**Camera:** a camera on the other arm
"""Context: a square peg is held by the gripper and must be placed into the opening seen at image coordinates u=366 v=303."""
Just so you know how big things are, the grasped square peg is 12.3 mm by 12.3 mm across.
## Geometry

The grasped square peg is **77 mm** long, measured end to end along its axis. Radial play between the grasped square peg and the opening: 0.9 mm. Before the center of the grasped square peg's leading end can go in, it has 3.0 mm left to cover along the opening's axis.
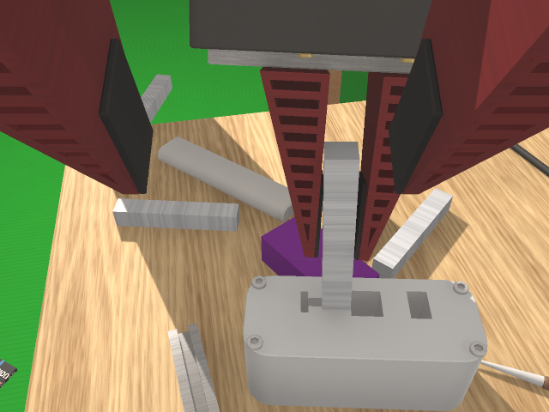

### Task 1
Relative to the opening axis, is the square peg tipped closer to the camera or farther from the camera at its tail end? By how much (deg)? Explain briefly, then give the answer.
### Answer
Leading end at (335, 299)
50 mm back along its center line: (339, 210)
If it were straight, that would be at (345, 218)
The difference has a component of 7.1 px farther from the camera
At about 1.78 px/mm, that's 7.1 / 1.78 = 4.0 mm
Its tail end leans asin(4.0 / 50) = 5° that way, so its leading end points closer to the camera
Final answer: farther, 5°
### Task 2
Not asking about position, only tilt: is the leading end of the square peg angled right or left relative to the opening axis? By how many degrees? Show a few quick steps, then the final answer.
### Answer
Leading end at (335, 299)
50 mm back along its center line: (339, 210)
If it were straight, that would be at (345, 218)
The difference has a component of 7.5 px left
At about 2.63 px/mm, that's 7.5 / 2.63 = 2.9 mm
Its tail end leans asin(2.9 / 50) = 3° that way, so its leading end points right
Final answer: right, 3°
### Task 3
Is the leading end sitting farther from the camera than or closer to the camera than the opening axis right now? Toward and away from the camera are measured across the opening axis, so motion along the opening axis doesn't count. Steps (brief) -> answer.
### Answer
Leading end at (335, 299), opening at (366, 303)
Gap along the axis ≈ 3.0 mm
Pushed straight in, it lands at (335, 303)
Its miss has a component of 5.9 px closer to the camera
Scale that way ≈ 1.79 px/mm
Offset = 5.9 / 1.79 = 3.3 mm
Final answer: closer
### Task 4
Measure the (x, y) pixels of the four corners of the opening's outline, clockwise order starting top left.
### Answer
(349, 290), (380, 291), (383, 316), (351, 315)
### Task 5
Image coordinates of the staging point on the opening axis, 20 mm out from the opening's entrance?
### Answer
(371, 274)
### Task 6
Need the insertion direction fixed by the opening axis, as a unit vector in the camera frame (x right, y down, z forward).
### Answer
[0.01, 0.74, 0.68]
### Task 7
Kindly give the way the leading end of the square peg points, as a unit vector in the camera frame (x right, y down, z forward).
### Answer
[0.05, 0.79, 0.61]
